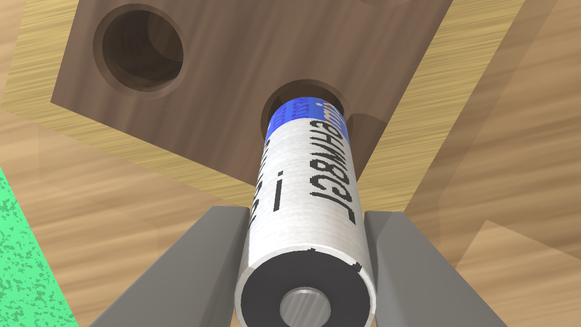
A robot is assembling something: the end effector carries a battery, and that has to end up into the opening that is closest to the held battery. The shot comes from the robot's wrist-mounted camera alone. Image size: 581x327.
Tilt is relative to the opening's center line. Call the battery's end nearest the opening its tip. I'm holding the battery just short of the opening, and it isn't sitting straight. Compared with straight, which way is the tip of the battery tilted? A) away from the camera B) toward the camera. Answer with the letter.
B
